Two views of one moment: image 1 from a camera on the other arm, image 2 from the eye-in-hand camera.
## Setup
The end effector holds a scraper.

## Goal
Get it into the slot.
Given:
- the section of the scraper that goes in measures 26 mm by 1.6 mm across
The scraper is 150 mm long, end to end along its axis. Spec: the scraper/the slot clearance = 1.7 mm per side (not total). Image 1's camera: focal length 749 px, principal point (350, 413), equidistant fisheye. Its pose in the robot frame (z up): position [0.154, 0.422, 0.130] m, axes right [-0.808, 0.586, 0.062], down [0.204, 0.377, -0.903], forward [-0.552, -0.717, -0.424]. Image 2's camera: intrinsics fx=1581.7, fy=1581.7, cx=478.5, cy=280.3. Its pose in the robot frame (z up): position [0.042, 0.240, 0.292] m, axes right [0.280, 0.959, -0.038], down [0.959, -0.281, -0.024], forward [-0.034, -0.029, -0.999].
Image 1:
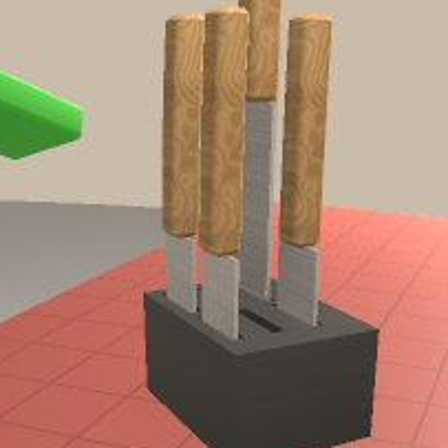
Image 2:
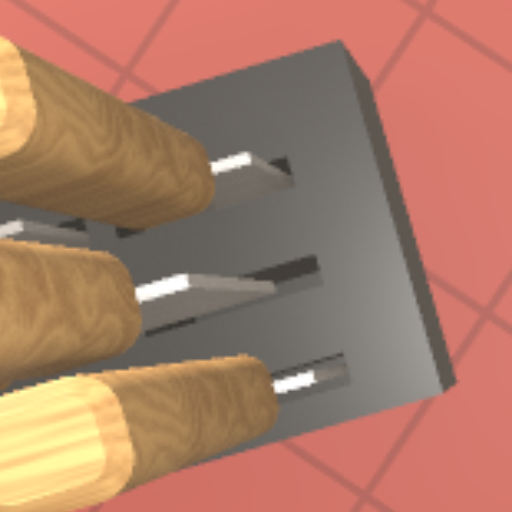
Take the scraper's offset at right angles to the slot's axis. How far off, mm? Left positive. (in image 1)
3.1 mm
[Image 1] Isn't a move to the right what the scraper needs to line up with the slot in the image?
Yes
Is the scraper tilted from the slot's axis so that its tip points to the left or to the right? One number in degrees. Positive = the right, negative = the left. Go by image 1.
0
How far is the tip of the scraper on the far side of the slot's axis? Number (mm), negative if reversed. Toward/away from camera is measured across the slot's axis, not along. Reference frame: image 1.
1.6
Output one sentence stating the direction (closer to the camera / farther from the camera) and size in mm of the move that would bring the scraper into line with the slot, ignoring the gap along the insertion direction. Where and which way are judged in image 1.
Move it 1.6 mm closer to the camera.
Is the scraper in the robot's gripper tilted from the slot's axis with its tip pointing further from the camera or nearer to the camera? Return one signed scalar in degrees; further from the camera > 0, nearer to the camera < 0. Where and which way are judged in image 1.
0
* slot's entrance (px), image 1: (258, 320)
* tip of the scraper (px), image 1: (250, 288)
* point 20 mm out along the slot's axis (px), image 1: (259, 266)
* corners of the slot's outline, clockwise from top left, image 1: (234, 310), (245, 308), (285, 330), (273, 332)
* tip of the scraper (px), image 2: (200, 311)
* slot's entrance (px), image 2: (230, 295)
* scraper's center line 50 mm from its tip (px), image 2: (114, 313)
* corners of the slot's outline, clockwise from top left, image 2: (137, 306), (315, 254), (323, 284), (146, 337)
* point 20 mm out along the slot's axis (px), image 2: (203, 293)
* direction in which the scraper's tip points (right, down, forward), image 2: [0.03, 0.02, 1.00]
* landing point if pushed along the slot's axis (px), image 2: (216, 312)
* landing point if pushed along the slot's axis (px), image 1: (250, 318)
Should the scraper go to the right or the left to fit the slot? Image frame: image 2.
It should go to the right.
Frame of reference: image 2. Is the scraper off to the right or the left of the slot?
It's off to the left.
